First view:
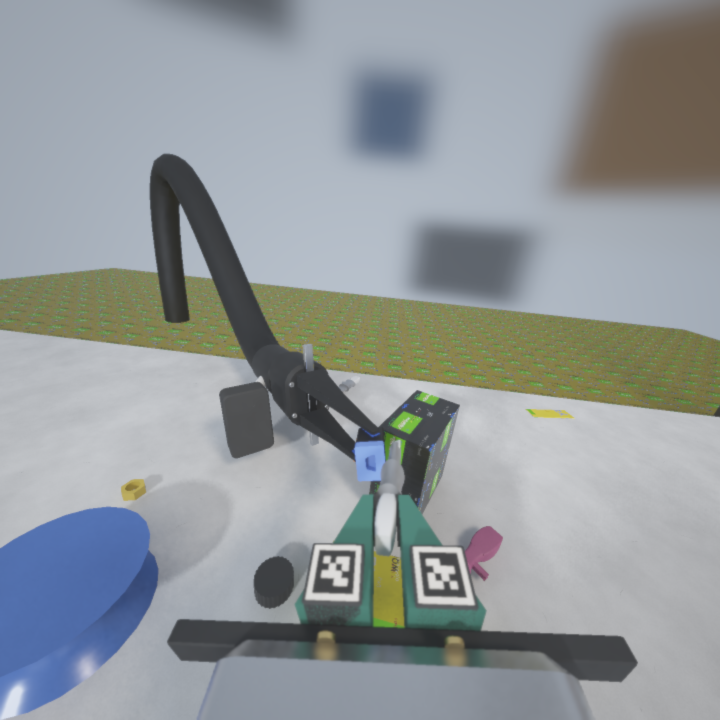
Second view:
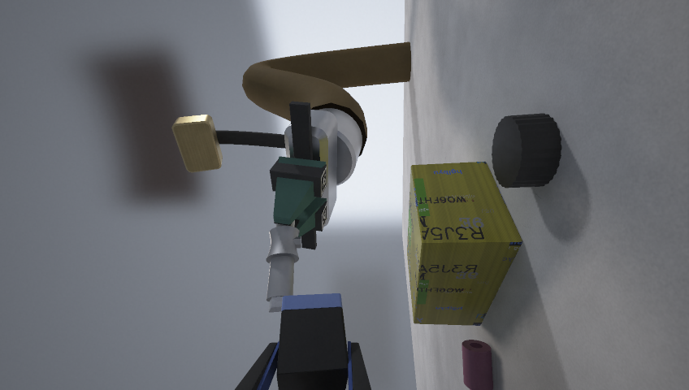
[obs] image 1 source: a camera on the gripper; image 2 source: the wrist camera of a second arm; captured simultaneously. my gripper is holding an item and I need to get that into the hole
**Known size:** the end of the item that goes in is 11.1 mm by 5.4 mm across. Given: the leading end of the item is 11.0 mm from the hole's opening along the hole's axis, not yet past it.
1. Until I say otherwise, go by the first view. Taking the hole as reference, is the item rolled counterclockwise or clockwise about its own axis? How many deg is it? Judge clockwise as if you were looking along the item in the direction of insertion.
Clockwise, 3°

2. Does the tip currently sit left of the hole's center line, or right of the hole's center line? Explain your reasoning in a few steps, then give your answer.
Tip at (396, 447), hole at (370, 463)
Gap along the axis ≈ 11.0 mm
Pushed straight in, it lands at (395, 439)
Its miss has a component of 25.0 px right
Scale that way ≈ 1.54 px/mm
Offset = 25.0 / 1.54 = 16.2 mm
=> Right

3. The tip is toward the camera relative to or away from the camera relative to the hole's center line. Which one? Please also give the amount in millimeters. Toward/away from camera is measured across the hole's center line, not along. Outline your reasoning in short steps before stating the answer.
The first view: tip at (396, 447), hole at (370, 463)
The second view: tip at (278, 309), hole at (311, 307)
Let g be the gap along the axis, d the offset away from the first view's camera, and s the offset to the right in the first view
s ≈ 16.2 mm
In the first view it looks -10.3 mm out along the axis: 0.5 g + 0.86 d - 0.07 s = -10.3
In the second view it looks 0.1 mm out along the axis: 0.84 g + 0.02 d - 0.54 s = 0.1
Solving: g = 10.9 mm, d = -17.0 mm
=> Toward, 17.0 mm

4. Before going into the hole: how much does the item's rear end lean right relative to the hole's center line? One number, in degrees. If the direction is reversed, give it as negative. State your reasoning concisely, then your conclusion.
Tip at (396, 447)
50 mm back along its center line: (388, 502)
If it were straight, that would be at (401, 502)
The difference has a component of 13.0 px left
At about 2.28 px/mm, that's 13.0 / 2.28 = 5.7 mm
Its rear end leans asin(5.7 / 50) = 7° that way, so its tip points right
=> -7

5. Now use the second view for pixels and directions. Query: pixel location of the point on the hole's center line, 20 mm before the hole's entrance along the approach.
(311, 271)

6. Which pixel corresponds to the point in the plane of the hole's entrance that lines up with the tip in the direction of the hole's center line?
(277, 330)

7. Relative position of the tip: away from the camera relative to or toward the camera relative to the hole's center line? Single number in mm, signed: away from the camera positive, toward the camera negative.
18.0

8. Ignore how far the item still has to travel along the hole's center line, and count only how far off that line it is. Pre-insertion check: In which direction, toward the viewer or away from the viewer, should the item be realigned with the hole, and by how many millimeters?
Toward the viewer, 18.0 mm
